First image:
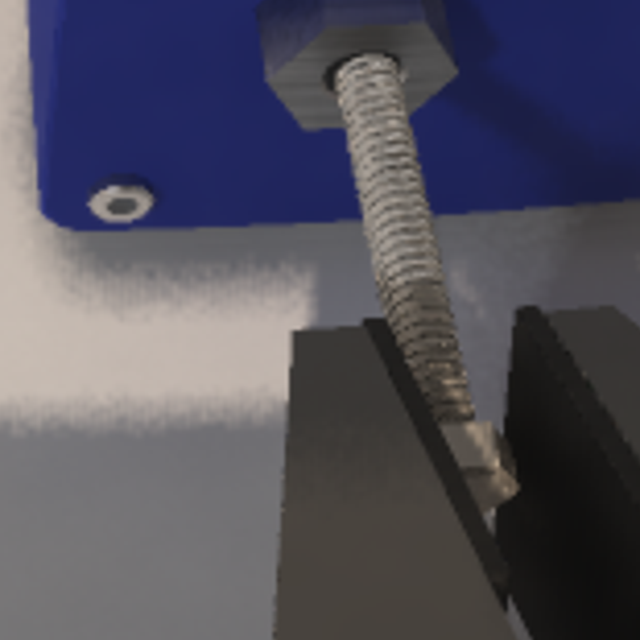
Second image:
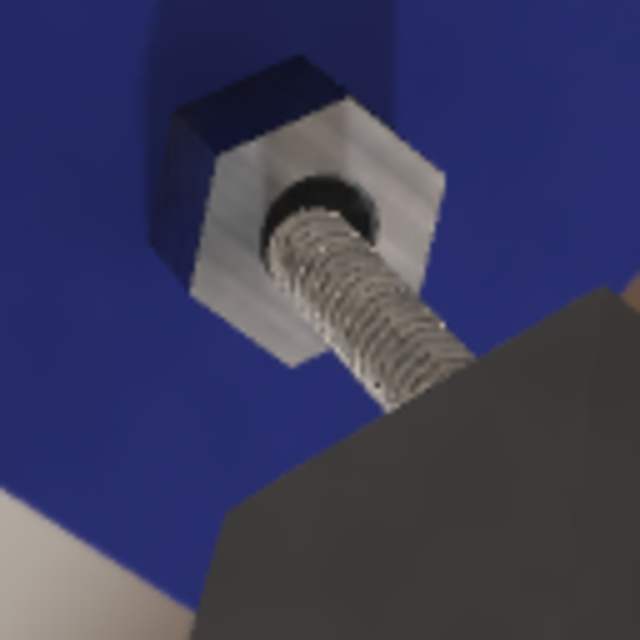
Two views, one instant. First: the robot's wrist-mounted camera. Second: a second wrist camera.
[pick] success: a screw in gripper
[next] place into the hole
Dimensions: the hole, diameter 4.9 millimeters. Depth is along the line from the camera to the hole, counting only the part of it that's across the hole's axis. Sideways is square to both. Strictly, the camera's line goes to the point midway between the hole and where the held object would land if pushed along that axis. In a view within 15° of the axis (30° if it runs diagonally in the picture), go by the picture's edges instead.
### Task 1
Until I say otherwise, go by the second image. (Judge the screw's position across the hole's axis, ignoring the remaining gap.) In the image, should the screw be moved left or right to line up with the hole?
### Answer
Right
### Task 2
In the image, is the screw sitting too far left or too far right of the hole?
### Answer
Left
